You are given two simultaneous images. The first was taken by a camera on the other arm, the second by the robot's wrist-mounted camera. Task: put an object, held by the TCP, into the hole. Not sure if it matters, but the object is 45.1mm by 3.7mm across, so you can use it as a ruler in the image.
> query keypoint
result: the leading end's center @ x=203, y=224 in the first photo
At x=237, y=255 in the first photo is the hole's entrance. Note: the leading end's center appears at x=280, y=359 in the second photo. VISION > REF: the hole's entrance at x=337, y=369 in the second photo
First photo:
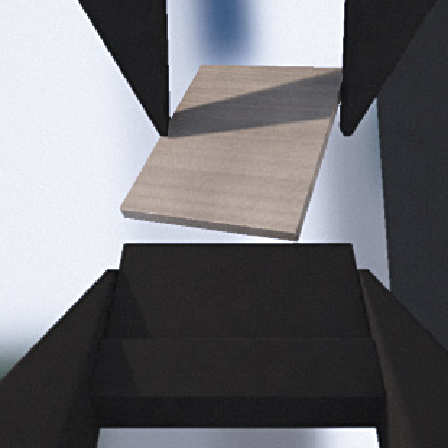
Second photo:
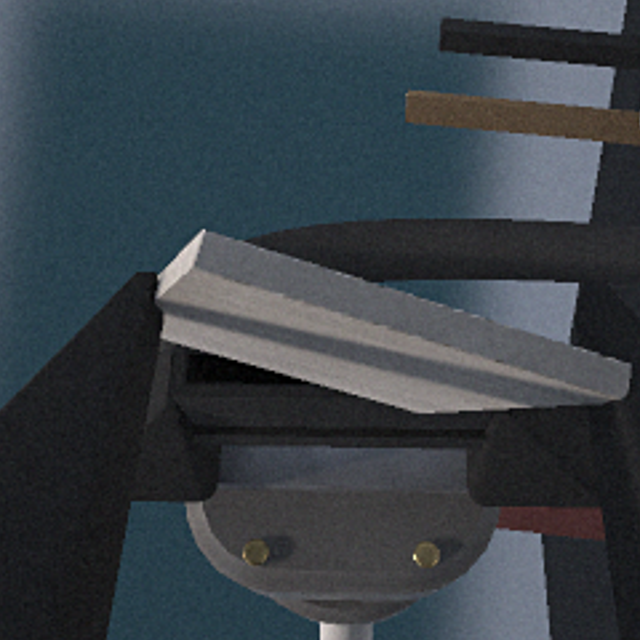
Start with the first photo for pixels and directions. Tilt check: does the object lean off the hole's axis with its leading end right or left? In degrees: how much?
18° left
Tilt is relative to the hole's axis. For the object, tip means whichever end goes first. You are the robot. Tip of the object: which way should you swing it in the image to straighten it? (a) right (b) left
a
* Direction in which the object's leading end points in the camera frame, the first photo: [-0.31, 0.71, -0.63]
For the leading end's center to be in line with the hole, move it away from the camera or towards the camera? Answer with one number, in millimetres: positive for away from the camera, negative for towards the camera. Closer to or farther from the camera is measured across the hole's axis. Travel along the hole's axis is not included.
+0.3
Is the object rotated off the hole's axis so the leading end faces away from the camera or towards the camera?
Away
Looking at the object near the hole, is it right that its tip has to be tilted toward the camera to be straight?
Yes
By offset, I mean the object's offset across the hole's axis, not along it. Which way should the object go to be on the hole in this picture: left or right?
right
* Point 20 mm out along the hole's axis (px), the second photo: x=333, y=335
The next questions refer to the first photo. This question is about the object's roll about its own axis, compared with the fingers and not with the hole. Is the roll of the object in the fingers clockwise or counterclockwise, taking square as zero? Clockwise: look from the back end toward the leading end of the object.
Clockwise
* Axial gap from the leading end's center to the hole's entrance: 8.8 mm
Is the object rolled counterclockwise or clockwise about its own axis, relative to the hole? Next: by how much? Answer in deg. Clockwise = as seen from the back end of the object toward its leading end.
12° clockwise
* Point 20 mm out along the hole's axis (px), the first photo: x=237, y=193
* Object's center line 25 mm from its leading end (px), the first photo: x=236, y=148
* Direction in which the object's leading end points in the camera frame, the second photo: [-0.33, 0.32, 0.89]
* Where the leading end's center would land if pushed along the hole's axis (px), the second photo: x=284, y=373
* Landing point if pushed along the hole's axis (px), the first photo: x=201, y=254
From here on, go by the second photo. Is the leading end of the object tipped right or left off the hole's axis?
Left
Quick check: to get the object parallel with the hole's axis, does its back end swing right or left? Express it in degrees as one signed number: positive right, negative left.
-18
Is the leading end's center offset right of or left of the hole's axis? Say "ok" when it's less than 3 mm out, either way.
Left
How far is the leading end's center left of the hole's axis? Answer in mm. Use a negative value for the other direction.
+8.0
